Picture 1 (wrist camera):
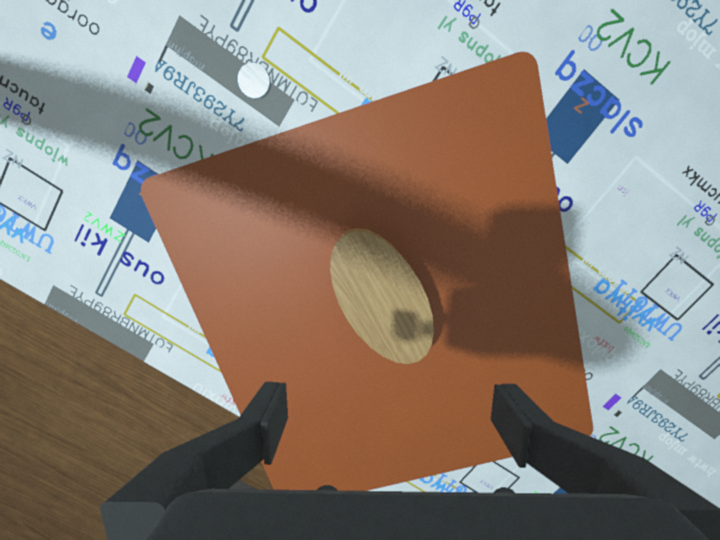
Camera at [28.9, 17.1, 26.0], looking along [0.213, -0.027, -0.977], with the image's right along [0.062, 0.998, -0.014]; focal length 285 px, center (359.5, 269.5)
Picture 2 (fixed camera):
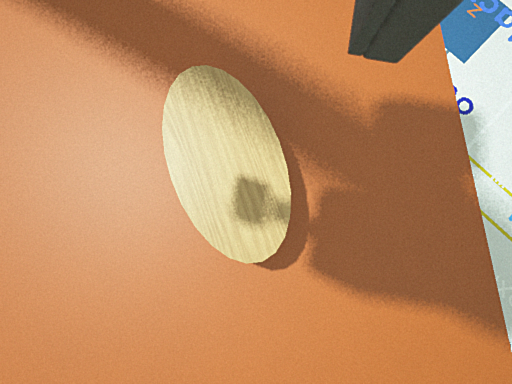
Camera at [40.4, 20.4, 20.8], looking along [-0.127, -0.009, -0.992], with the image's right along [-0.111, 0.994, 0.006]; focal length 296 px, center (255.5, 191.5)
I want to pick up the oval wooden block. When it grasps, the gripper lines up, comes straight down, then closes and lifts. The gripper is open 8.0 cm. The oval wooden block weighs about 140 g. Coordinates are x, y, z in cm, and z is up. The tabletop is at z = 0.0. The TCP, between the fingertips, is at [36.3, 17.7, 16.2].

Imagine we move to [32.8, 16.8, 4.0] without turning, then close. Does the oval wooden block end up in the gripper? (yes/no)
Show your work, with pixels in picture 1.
Open fingertips: [311, 258] and [413, 259]
Their height above the table: 4.0 cm
Way in: clear.
Between the pads: nothing. They close 0.5 cm short of it.
Answer: no
